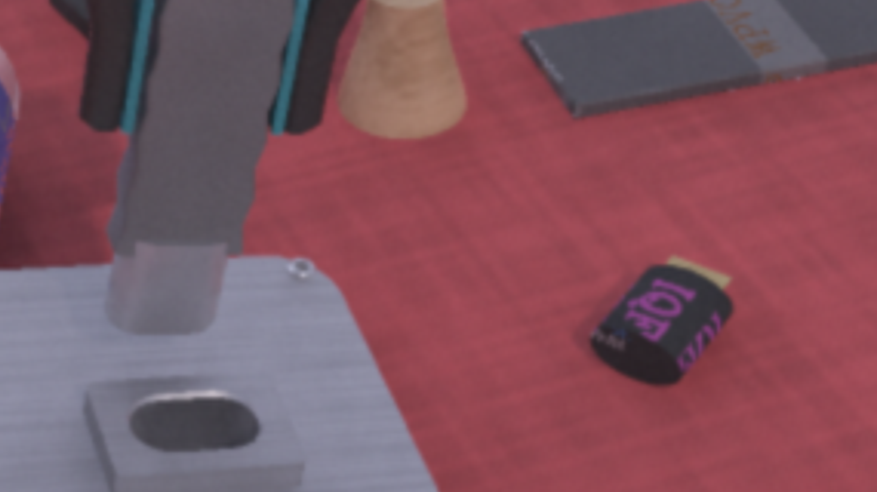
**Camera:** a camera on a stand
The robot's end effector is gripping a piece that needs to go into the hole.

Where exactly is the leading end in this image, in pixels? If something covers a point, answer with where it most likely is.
(159, 315)

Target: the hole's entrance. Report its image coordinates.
(195, 421)

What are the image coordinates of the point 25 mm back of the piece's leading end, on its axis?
(184, 191)

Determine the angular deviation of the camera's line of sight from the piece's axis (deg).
54

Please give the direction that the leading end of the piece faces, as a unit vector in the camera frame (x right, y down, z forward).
[-0.18, 0.85, 0.49]

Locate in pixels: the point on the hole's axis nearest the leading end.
(201, 385)

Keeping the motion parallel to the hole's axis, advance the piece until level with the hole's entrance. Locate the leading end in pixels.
(153, 351)

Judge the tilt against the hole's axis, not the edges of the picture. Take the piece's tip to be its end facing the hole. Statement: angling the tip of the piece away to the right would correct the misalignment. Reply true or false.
true

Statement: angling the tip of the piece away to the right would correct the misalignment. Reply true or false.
true

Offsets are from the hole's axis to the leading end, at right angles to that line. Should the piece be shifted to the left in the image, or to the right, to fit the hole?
It should be shifted to the right.

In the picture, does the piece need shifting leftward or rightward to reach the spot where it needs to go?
It needs shifting rightward.

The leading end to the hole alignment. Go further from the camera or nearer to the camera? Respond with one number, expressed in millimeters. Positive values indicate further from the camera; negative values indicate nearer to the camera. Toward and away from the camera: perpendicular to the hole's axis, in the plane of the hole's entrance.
-16.3

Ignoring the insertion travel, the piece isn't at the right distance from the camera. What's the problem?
It's too far from the camera.

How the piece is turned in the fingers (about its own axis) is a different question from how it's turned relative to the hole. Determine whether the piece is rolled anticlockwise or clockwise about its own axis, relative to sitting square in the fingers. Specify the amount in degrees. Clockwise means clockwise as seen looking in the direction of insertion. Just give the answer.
4 deg anticlockwise

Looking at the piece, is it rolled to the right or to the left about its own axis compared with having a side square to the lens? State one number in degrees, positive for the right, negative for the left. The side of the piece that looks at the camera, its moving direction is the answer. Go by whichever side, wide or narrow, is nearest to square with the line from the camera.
20

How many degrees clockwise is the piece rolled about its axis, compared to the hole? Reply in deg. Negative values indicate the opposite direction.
1

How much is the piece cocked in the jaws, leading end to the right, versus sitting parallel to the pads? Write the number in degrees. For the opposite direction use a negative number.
-2

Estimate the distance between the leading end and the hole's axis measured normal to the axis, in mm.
18.4
